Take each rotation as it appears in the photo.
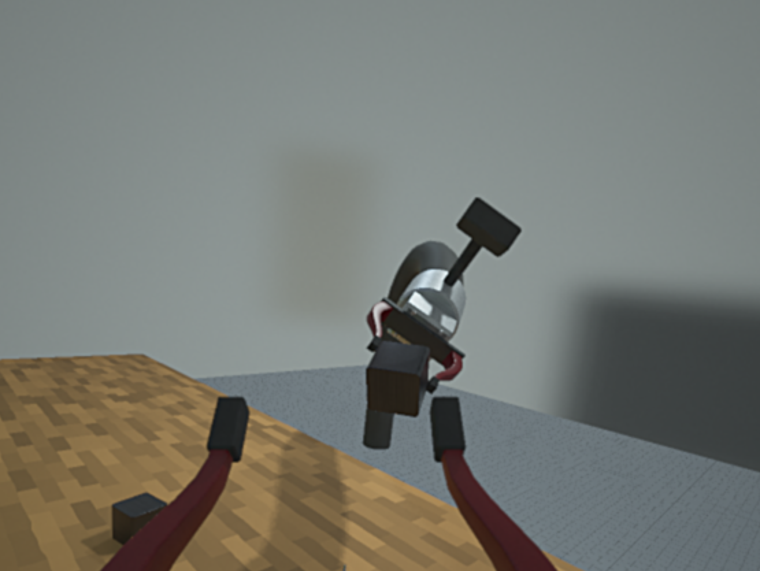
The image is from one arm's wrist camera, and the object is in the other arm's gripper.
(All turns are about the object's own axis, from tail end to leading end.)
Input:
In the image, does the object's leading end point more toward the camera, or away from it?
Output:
toward
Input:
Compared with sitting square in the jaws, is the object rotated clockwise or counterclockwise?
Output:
counterclockwise
